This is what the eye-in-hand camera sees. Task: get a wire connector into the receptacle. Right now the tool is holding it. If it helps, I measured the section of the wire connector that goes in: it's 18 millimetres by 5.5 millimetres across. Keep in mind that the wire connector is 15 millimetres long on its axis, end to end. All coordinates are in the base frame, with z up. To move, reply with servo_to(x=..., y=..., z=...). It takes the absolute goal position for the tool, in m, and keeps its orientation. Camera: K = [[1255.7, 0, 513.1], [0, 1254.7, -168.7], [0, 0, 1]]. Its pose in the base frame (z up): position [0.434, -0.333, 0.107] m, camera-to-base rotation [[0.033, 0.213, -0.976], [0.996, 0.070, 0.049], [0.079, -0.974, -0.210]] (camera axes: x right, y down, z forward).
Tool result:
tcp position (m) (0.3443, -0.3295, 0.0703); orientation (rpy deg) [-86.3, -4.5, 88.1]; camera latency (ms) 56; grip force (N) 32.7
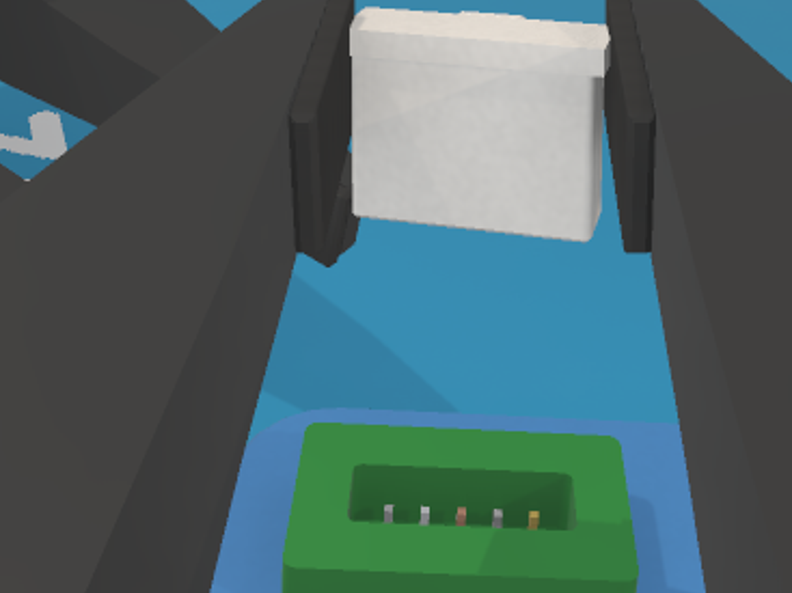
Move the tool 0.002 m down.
servo_to(x=0.3443, y=-0.3295, z=0.0683)

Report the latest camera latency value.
56 ms
